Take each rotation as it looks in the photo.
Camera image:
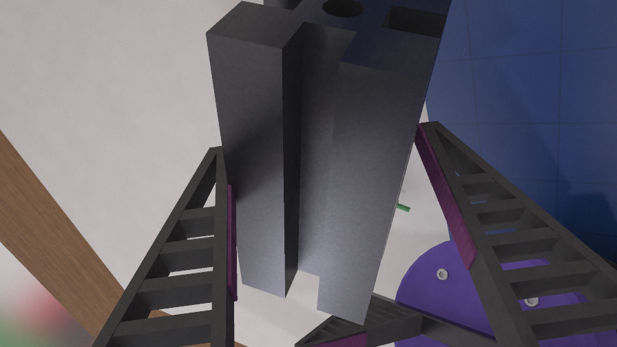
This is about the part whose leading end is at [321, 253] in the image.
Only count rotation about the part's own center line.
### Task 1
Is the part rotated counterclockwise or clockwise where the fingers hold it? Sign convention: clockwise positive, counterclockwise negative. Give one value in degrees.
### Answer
27

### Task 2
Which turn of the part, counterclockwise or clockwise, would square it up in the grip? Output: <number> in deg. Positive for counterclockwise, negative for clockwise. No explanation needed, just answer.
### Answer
27
